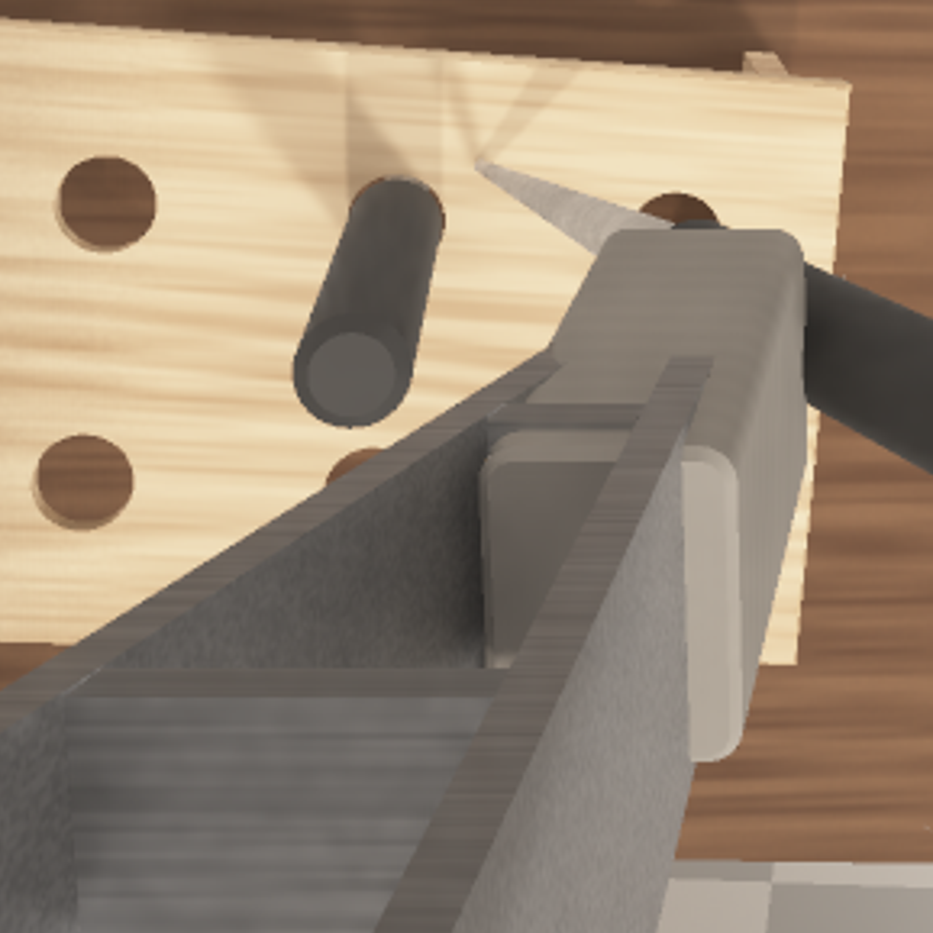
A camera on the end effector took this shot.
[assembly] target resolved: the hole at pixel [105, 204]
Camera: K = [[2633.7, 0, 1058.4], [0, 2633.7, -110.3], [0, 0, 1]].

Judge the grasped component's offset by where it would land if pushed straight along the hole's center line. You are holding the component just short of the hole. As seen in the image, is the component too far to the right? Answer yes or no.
Yes
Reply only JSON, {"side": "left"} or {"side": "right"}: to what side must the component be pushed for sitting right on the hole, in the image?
{"side": "left"}
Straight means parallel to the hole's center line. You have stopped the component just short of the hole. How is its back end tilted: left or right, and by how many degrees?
Right, 18°
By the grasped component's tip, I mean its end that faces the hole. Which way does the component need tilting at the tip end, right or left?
Right
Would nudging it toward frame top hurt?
Yes
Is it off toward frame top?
Yes
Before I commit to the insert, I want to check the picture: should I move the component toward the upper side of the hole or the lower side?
Move it toward the lower side in the picture.
